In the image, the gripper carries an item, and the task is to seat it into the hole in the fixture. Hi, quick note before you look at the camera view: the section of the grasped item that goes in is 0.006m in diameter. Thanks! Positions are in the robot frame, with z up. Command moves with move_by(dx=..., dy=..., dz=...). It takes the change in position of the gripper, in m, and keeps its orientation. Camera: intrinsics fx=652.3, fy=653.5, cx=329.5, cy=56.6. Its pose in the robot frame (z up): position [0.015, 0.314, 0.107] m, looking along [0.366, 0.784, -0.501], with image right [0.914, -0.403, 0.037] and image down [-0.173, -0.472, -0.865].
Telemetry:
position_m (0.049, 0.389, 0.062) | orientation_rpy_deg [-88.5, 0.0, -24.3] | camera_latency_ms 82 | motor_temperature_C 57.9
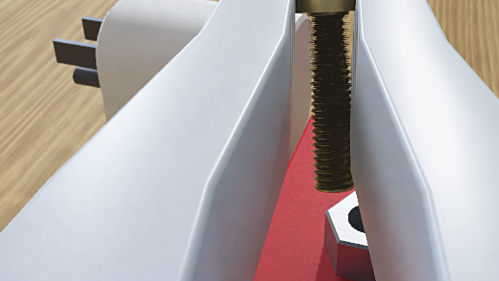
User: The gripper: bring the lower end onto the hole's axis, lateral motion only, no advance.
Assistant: move_by(dx=0.006, dy=0.001, dz=0.000)
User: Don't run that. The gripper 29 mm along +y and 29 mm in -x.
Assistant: move_by(dx=-0.029, dy=0.029, dz=0.000)
